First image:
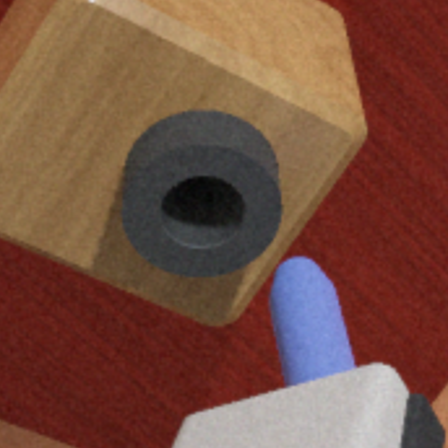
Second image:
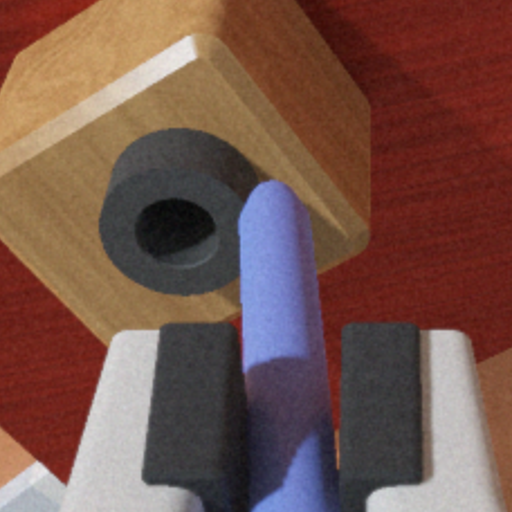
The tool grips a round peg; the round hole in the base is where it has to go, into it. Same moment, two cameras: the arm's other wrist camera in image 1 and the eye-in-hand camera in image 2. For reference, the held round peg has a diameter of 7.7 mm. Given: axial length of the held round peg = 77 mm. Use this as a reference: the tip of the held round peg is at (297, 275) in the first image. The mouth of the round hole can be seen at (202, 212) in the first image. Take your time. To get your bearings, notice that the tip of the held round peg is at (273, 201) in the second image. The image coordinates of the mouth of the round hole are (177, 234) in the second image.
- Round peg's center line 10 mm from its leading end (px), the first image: (309, 328)
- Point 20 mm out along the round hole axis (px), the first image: (204, 311)
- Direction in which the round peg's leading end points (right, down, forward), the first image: [-0.30, -0.52, 0.80]
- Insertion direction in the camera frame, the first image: [-0.23, -0.46, 0.86]
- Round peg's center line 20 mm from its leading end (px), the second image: (281, 306)
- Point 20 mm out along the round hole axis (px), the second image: (154, 344)
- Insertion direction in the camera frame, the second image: [0.00, -0.62, 0.78]
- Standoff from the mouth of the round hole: 2.5 mm
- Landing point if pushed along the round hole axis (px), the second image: (274, 189)
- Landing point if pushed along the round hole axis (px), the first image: (295, 263)
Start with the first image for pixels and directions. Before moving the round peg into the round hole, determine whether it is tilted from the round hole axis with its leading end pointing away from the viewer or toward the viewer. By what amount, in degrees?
4° toward
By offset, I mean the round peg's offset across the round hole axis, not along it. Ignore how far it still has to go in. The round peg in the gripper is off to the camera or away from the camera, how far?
Away from the camera, 8.1 mm.
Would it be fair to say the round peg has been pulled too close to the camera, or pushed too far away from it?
pushed
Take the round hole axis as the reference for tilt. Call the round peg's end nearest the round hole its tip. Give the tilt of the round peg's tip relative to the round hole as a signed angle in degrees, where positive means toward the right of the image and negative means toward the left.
-4°
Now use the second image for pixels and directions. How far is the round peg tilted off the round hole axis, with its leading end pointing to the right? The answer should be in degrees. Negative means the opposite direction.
-5
